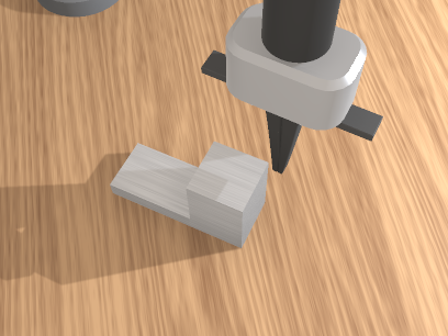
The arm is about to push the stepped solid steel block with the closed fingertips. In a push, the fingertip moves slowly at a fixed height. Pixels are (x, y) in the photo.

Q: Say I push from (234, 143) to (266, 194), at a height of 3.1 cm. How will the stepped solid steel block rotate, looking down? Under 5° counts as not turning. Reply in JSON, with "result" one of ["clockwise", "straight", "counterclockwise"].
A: {"result": "clockwise"}
